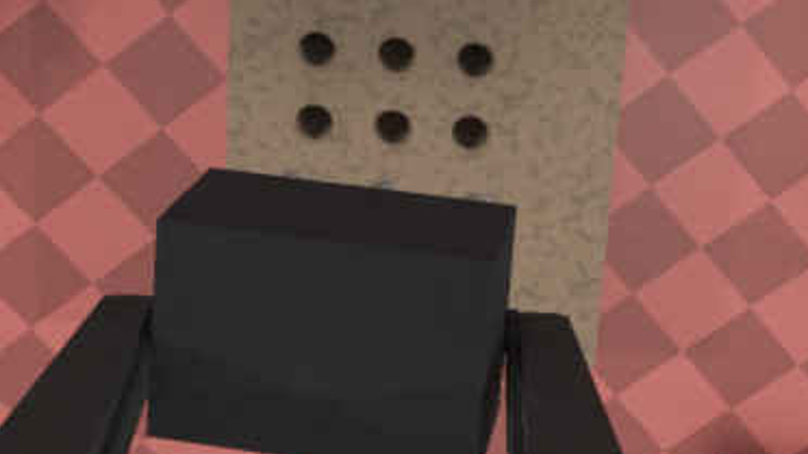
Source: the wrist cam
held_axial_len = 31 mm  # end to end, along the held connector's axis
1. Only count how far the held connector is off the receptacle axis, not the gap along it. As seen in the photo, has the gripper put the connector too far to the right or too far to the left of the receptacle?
It has put it too far to the right.

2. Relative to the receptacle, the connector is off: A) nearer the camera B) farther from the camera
B

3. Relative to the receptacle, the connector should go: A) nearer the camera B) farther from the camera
A

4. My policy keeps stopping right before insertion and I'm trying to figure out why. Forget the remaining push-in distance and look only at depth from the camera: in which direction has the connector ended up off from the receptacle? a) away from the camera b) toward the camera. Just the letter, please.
a

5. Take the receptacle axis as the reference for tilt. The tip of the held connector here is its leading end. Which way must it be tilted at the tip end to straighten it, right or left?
left

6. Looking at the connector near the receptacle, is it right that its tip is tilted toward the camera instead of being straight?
No

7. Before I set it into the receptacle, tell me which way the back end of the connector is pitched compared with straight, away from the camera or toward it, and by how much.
Toward the camera by 7°
